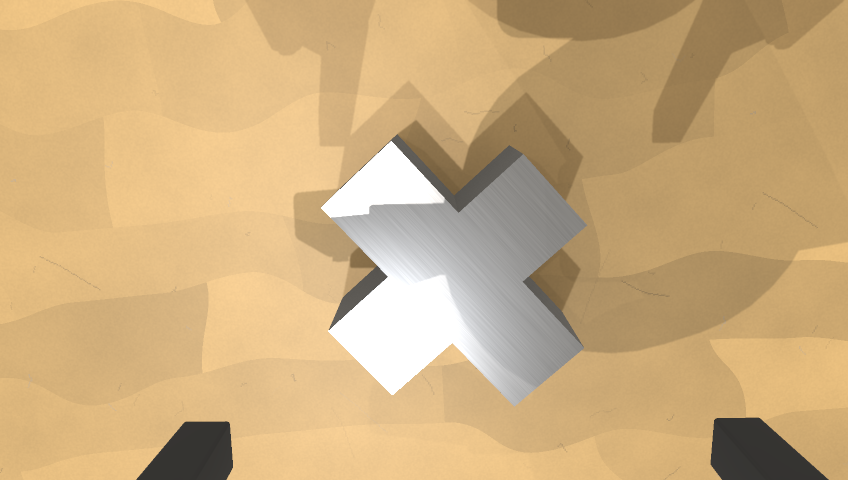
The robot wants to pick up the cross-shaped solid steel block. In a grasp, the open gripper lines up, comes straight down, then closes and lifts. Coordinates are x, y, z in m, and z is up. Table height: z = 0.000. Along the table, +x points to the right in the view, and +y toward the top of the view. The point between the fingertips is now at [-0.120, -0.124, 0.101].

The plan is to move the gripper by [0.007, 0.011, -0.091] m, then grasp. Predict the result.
It's held firmly, and lifts cleanly.

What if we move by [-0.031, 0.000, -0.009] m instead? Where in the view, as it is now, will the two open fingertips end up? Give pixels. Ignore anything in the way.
[76, 419] and [520, 416]

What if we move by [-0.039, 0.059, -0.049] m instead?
[104, 93] and [470, 89]
